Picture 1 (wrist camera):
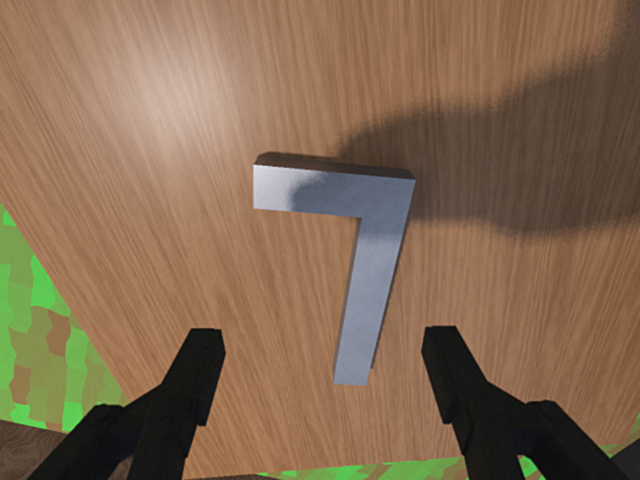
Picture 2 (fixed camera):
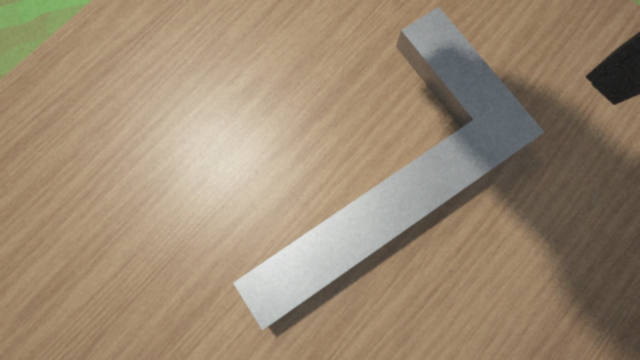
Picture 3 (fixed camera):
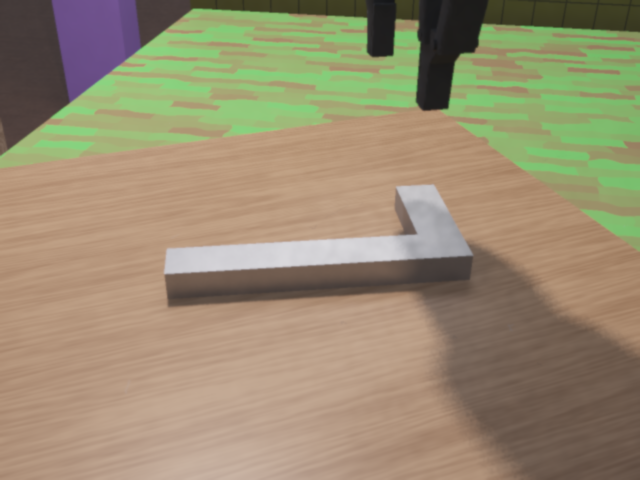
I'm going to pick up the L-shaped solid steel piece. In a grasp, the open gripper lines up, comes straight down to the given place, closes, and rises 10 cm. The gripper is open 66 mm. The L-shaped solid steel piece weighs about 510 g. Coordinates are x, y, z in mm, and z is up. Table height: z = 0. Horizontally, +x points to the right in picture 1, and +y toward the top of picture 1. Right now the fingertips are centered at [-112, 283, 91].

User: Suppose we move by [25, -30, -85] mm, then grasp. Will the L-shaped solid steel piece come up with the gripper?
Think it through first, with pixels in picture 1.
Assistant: Open fingertips: [308, 267] and [423, 266]
Their height above the table: 5 mm
Way in: clear.
The fingers overlap it by 9 mm from their tips.
Width at the pads: 22 mm
Once gripped, the pads press on it about 5° from head-on.
Weight: about 510 g
Center of mass: [352, 266], 9 mm horizontally from the middle of where it's gripped
The pads can hold that.
Answer: Yes

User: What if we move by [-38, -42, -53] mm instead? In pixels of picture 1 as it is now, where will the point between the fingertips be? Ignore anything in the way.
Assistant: [247, 321]

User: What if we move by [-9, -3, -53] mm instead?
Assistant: [302, 258]

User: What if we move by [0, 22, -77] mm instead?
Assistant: [322, 187]

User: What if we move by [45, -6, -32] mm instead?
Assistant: [431, 293]

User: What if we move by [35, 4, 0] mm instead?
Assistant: [429, 330]

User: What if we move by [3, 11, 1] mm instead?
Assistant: [333, 318]

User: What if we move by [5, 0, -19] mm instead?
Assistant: [335, 302]
